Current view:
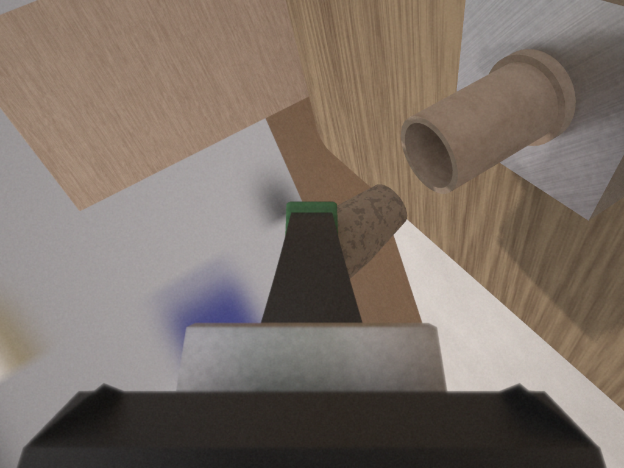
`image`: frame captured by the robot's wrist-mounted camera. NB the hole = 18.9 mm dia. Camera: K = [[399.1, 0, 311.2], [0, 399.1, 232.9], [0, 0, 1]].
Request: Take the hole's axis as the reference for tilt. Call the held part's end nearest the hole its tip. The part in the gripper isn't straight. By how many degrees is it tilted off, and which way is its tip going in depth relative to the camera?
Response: 9°, tip away from the camera

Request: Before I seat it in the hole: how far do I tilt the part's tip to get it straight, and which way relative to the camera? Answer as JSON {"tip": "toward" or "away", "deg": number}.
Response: {"tip": "toward", "deg": 9}

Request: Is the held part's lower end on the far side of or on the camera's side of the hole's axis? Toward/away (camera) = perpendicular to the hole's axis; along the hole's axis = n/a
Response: far side

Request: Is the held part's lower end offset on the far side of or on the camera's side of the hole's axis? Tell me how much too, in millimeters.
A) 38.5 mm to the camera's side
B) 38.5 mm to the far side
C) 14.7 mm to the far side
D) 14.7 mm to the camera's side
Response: C

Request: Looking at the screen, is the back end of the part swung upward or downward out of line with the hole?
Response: downward

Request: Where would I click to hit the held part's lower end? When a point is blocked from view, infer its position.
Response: (389, 204)

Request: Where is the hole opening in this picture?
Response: (427, 156)

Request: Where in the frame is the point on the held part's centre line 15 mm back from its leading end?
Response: (352, 233)

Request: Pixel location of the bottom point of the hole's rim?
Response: (445, 187)

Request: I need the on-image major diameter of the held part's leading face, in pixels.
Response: 47 px

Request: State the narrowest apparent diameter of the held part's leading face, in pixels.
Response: 24 px

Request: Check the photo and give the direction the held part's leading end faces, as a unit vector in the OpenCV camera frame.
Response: [0.76, -0.56, 0.33]

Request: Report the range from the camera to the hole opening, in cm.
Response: 11.2 cm

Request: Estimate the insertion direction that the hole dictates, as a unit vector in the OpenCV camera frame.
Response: [0.85, -0.49, 0.18]

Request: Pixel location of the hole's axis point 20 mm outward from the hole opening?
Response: (365, 191)

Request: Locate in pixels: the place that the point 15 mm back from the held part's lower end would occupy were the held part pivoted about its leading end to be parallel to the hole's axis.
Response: (346, 229)

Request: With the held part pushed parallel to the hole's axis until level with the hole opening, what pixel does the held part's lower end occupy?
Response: (416, 188)
